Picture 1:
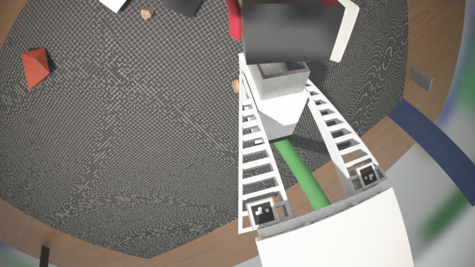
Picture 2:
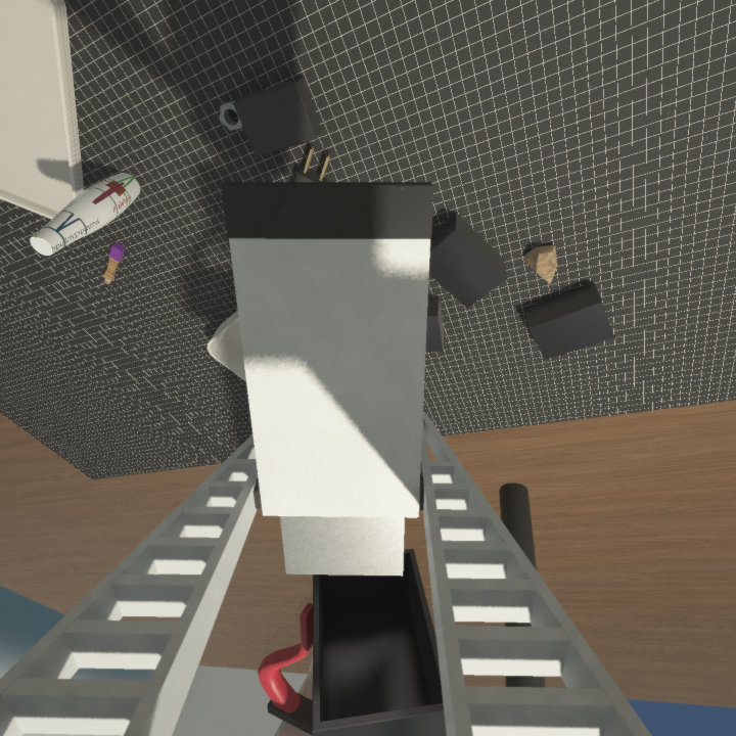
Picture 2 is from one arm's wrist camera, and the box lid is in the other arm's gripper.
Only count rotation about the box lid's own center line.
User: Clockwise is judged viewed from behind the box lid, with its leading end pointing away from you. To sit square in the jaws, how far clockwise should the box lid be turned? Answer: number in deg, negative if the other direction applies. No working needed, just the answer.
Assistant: -30.1
